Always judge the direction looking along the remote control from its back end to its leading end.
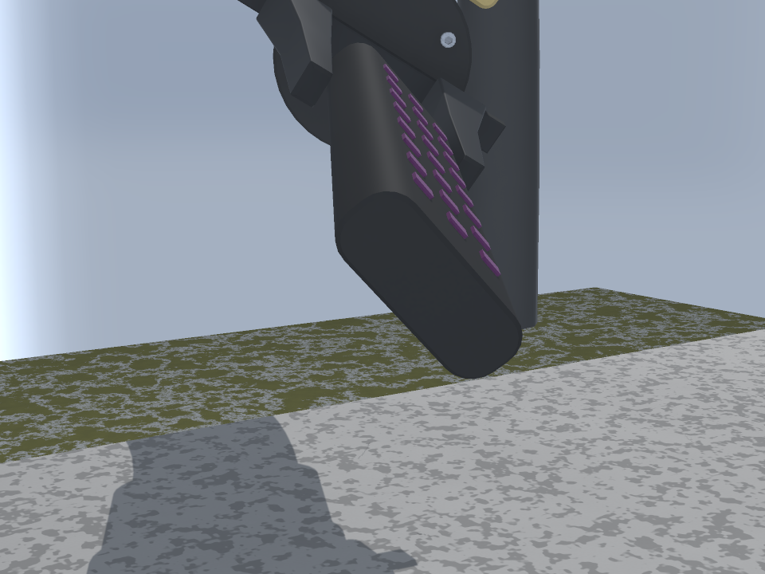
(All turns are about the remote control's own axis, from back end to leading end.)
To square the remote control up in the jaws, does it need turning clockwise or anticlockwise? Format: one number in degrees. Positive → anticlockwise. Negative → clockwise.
-18
